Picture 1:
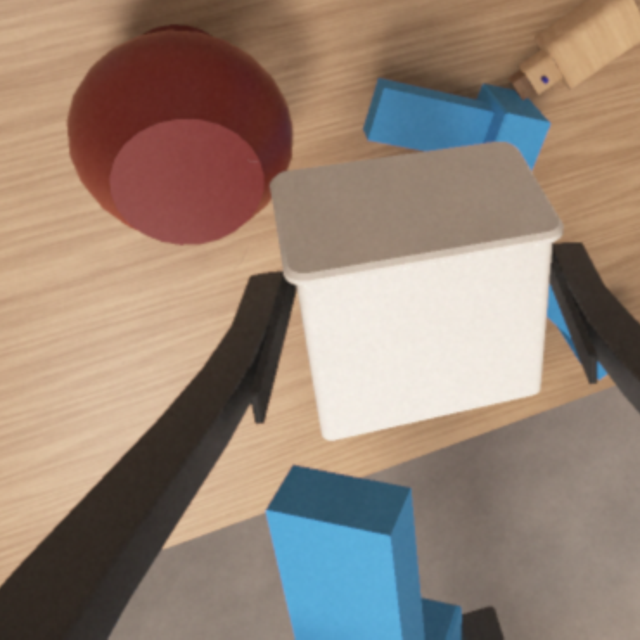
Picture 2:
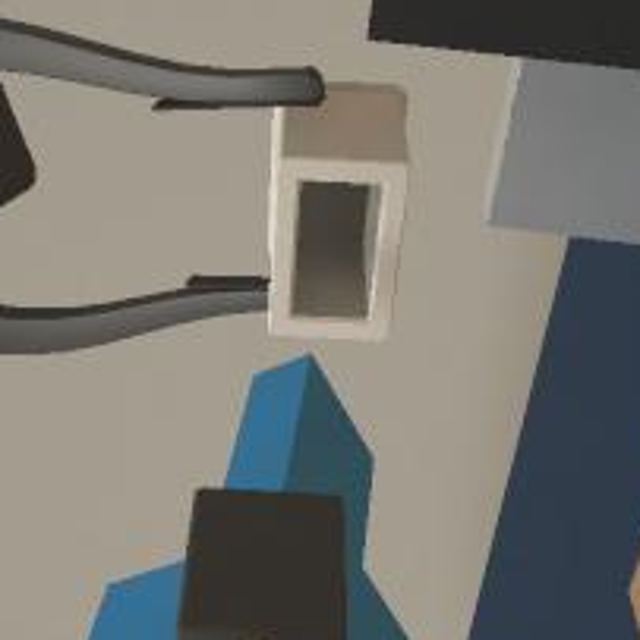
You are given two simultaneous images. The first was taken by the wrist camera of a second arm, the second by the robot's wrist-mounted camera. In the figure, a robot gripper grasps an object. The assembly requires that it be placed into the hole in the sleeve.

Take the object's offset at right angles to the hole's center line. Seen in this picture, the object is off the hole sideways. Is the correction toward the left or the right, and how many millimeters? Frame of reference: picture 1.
Toward the right, 17.6 mm
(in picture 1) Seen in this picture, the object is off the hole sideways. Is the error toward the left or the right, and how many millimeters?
Toward the left, 17.6 mm
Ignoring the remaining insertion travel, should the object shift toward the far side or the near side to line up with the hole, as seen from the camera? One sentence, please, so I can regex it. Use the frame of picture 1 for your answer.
It should shift toward the far side.
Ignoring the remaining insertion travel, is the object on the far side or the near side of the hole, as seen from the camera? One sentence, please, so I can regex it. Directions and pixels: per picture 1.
It is on the near side.
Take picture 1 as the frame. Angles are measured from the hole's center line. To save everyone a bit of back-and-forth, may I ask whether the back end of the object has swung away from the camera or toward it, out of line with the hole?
Toward
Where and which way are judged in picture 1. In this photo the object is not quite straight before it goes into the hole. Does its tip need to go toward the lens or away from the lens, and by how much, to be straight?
Toward the lens, 5.8°
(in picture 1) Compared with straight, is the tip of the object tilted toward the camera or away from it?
The tip is tilted 5.8° away from the camera.
